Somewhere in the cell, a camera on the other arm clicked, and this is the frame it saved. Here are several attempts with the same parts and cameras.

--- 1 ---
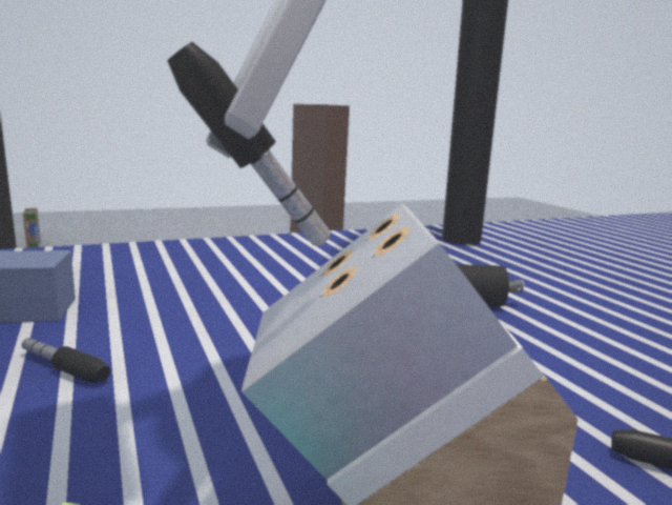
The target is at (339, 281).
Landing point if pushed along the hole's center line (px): (348, 271)
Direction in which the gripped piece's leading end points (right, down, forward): [0.56, 0.74, 0.37]

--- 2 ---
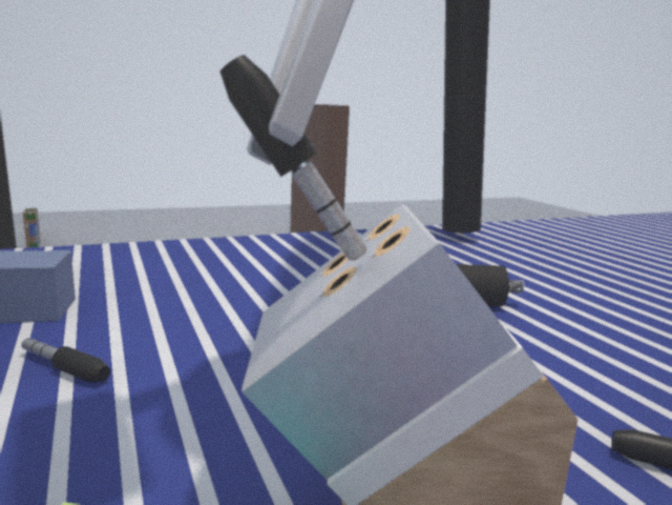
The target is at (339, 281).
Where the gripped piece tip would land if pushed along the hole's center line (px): (364, 263)
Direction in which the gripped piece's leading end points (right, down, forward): [0.55, 0.81, 0.20]
